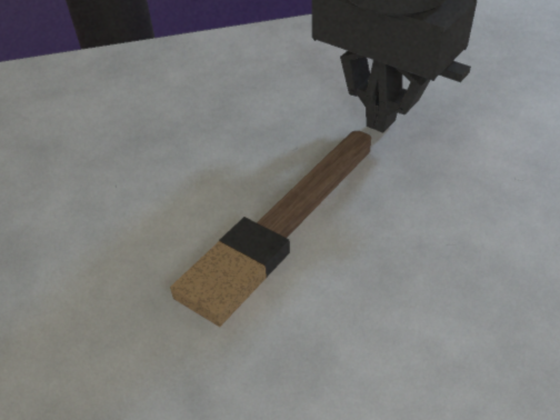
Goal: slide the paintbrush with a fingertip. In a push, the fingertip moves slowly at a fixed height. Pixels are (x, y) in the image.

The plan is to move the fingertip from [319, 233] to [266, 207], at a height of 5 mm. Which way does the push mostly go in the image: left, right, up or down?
left

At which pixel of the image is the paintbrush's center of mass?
[276, 225]

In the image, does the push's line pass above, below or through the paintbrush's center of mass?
Above it

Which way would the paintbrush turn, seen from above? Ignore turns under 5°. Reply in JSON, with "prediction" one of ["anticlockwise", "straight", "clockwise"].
{"prediction": "anticlockwise"}
